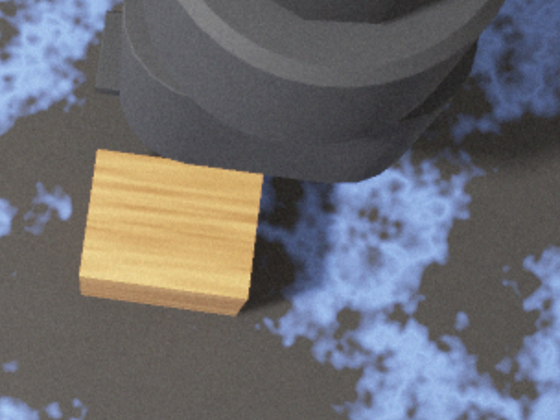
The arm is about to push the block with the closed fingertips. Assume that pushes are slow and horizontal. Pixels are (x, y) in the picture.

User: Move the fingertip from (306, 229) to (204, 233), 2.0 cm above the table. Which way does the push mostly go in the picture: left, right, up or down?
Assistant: left

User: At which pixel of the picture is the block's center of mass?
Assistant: (168, 235)

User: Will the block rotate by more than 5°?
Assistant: No.
